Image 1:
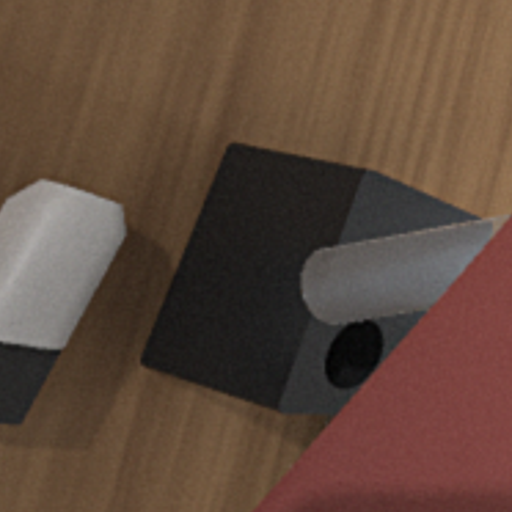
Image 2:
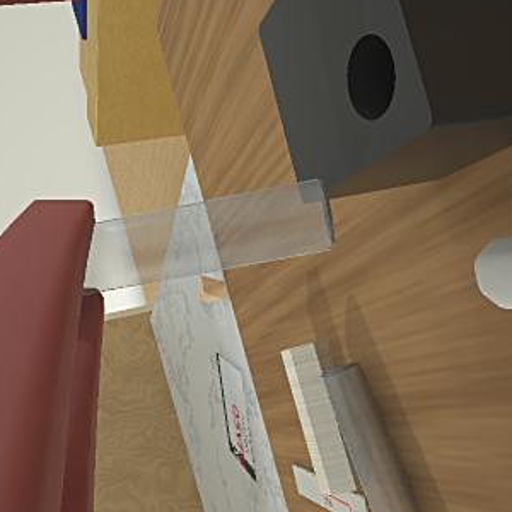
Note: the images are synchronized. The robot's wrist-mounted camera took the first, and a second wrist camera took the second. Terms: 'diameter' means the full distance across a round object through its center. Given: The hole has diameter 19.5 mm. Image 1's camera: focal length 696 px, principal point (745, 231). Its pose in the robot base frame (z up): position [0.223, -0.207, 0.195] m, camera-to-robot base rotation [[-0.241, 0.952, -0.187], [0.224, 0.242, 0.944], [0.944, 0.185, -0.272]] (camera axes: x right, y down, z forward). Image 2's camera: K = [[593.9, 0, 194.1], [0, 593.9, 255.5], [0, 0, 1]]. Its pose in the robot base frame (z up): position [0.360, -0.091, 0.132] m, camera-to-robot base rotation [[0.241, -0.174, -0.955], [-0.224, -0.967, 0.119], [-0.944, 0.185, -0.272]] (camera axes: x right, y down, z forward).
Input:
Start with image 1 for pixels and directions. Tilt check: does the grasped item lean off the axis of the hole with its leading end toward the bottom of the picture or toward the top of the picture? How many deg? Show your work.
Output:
Leading end at (327, 287)
30 mm back along its center line: (444, 266)
If it were straight, that would be at (431, 314)
The difference has a component of 50.5 px toward the top of the picture
At about 4.48 px/mm, that's 50.5 / 4.48 = 11.3 mm
Its back end leans asin(11.3 / 30) = 22° that way, so its leading end points toward the bottom of the picture
=> down, 22°
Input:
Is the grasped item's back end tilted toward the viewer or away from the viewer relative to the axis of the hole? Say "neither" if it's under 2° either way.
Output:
neither
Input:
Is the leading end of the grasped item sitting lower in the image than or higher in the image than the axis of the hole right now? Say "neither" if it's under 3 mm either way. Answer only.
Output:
higher
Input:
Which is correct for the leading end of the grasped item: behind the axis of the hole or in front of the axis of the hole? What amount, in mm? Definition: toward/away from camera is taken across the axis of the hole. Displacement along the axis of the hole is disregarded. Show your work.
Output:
Image 1: leading end at (327, 287), hole at (355, 354)
Image 2: leading end at (327, 213), hole at (369, 78)
Let g be the gap along the axis, d the offset away from image 1's camera, and s the offset downward in image 1
s ≈ -13.9 mm
In image 1 it looks -11.6 mm out along the axis: 0.75 g + 0.66 d + 0.03 s = -11.6
In image 2 it looks 31.4 mm across the axis (down is positive): -0.96 d - 0.29 s = 31.4
Solving: g = 10.2 mm, d = -28.5 mm
=> in front, 28.5 mm
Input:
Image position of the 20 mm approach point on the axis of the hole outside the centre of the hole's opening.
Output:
(415, 371)
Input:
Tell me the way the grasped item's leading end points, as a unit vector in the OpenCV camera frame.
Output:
[-0.98, 0.17, 0.13]
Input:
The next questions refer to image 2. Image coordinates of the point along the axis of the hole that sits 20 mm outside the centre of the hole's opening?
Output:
(292, 87)
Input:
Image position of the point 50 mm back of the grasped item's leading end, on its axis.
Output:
(134, 250)
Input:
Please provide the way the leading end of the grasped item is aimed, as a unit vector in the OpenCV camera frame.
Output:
[0.98, -0.18, -0.11]
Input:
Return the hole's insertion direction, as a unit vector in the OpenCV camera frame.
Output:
[0.94, -0.19, 0.27]
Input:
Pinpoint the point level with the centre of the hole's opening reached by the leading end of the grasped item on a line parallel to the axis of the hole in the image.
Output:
(363, 207)
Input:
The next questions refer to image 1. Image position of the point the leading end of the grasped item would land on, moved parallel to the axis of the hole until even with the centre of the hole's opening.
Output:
(294, 278)
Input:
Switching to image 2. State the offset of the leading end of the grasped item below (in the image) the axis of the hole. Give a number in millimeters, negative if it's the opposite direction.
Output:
30.6
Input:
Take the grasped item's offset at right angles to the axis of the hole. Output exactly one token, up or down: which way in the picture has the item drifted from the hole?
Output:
down
